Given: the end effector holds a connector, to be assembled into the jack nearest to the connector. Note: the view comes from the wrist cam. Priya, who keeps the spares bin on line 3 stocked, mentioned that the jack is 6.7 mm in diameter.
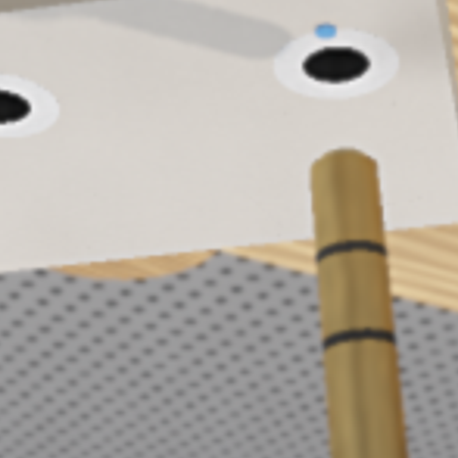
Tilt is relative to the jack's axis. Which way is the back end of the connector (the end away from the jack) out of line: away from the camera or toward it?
Away from the camera
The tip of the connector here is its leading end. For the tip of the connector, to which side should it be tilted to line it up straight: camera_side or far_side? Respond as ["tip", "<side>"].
["tip", "far_side"]
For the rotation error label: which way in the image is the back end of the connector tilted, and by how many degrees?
Right, 2°
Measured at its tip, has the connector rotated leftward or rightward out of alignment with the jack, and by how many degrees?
Leftward, 2°
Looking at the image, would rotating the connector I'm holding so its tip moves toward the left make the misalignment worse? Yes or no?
Yes
